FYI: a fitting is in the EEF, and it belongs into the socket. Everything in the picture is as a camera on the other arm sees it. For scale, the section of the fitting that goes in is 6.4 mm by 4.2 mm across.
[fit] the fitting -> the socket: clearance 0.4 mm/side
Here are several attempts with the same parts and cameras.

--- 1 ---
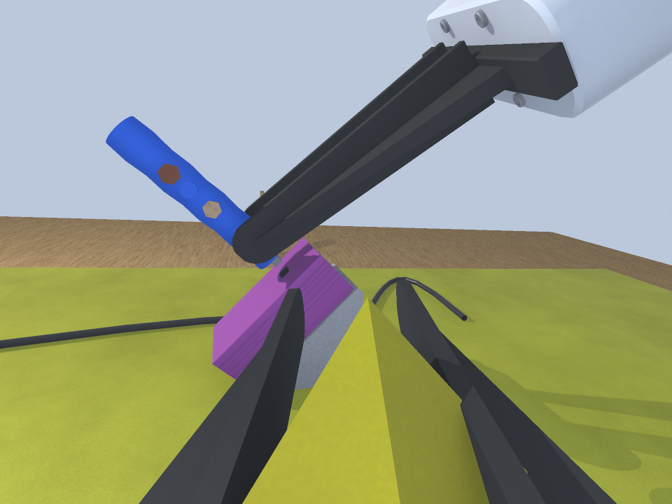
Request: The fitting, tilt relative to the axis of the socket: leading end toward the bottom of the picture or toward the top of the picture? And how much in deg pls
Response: 2° up

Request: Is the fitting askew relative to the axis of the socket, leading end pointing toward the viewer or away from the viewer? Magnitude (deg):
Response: 1° toward
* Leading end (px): (278, 262)
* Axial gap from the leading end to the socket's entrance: 4.9 mm

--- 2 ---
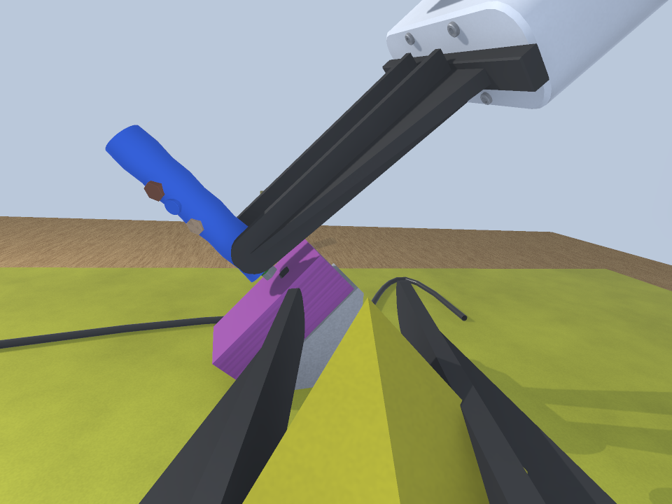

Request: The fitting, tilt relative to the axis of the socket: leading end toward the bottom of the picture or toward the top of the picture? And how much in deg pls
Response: 1° down

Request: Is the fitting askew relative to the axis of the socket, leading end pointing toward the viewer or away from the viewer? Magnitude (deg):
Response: 8° toward
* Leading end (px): (272, 274)
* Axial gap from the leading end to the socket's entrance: 4.1 mm

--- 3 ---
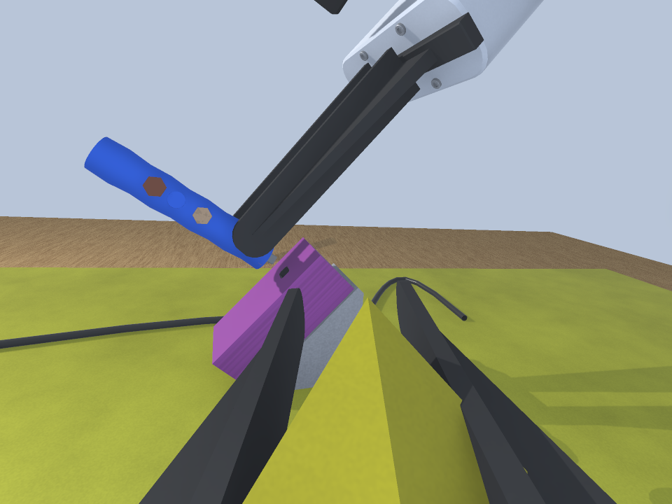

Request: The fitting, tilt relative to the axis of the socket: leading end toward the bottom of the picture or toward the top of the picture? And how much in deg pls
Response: 10° up
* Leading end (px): (273, 260)
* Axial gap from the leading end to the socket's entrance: 6.2 mm

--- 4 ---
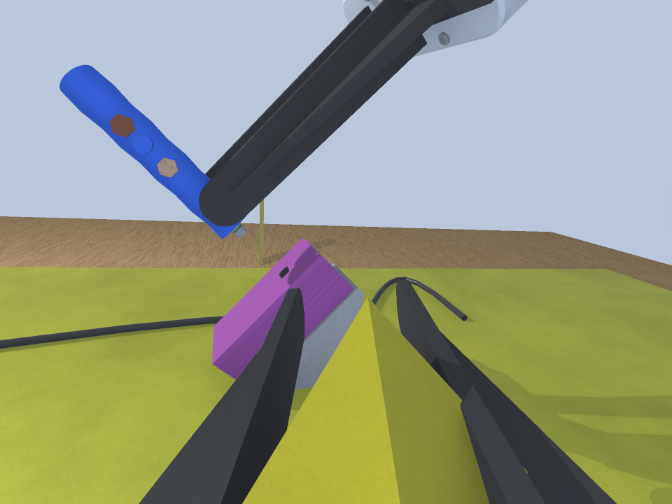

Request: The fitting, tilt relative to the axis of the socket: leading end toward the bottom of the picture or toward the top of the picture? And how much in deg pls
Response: 1° down

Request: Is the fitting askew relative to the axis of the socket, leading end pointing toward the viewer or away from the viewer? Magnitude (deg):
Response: 6° toward
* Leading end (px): (243, 234)
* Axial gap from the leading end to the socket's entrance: 25.8 mm

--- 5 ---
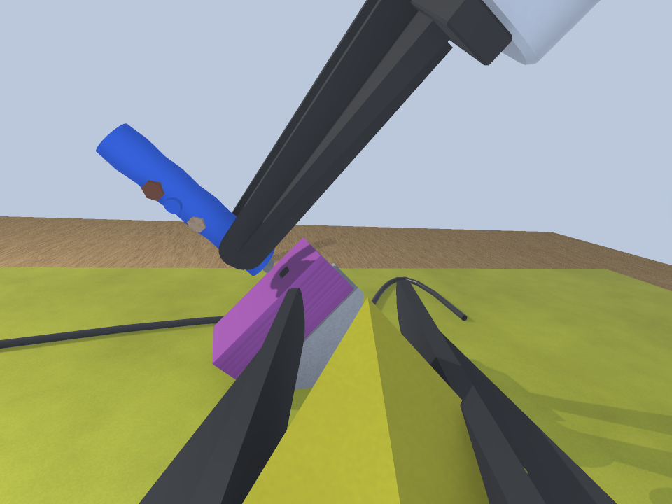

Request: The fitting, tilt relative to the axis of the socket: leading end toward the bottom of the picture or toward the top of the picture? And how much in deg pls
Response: 2° up

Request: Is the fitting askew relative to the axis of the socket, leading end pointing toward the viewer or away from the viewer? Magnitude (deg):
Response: 0°
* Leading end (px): (270, 267)
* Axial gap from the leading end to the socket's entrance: 5.1 mm

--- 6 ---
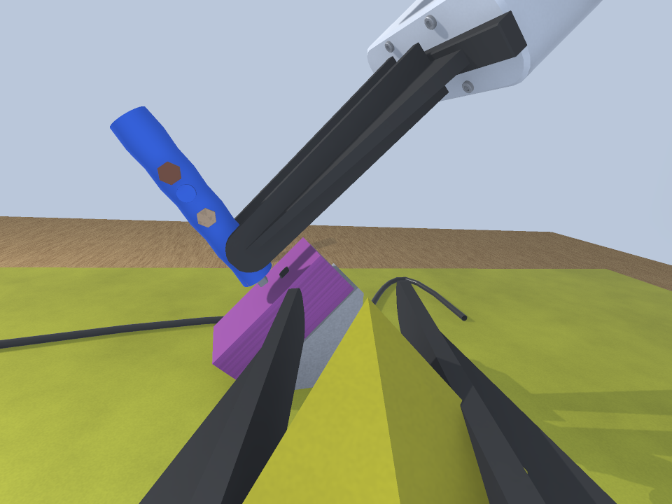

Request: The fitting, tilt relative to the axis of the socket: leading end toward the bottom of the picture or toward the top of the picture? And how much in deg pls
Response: 9° down

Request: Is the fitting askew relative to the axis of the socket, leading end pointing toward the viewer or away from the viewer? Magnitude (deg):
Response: 1° away
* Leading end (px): (264, 282)
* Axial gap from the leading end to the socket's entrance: 5.4 mm

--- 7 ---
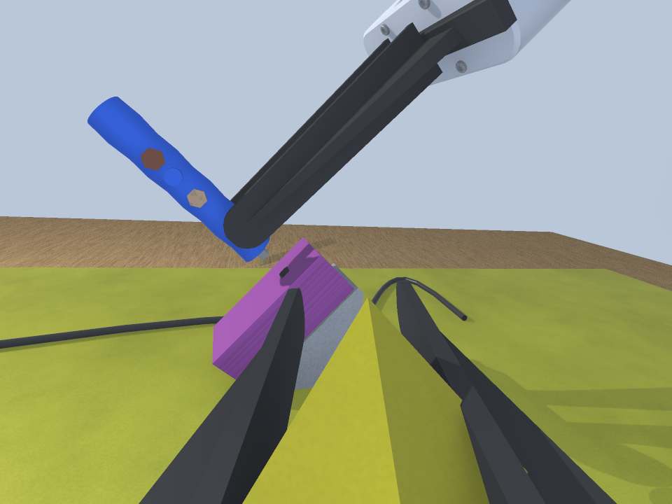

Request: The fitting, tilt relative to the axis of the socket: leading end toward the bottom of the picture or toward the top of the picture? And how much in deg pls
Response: 0°

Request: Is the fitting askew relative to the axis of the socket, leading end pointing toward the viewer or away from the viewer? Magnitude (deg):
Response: 0°
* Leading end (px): (265, 255)
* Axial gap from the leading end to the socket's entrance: 11.9 mm
